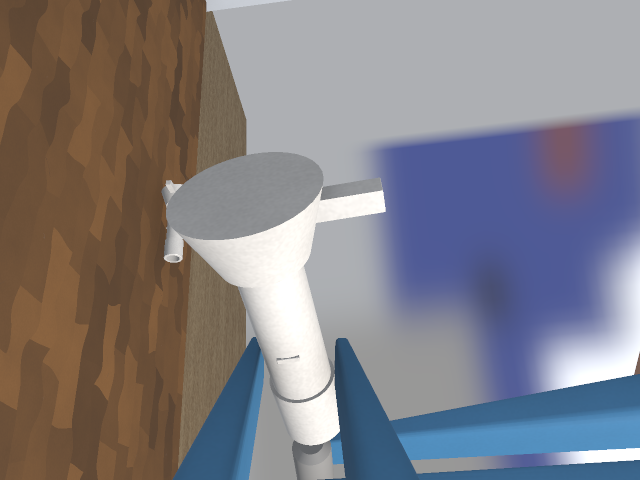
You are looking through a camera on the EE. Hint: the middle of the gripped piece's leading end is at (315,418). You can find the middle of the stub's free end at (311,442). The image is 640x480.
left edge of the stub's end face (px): (298,444)
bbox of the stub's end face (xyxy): [298, 431, 323, 454]
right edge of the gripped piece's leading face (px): (345,411)
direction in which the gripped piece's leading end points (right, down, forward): [0.18, 0.79, 0.58]
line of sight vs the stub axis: 32°
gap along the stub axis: 0.81 cm
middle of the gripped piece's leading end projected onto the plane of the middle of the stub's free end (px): (317,437)
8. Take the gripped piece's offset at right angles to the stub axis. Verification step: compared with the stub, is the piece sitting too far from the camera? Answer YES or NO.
YES
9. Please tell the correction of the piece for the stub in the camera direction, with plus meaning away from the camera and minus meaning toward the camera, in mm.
-1.1 mm
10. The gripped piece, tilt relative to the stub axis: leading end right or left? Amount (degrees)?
7° right
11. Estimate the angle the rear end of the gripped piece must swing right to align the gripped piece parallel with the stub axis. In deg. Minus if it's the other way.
7
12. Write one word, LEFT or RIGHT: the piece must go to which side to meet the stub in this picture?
LEFT
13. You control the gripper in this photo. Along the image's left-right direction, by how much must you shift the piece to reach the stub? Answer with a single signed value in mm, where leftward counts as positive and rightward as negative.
+1.7 mm
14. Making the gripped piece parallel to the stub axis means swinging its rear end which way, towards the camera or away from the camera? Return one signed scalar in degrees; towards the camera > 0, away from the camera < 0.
2
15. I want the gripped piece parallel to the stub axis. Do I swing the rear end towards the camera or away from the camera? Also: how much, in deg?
2° towards
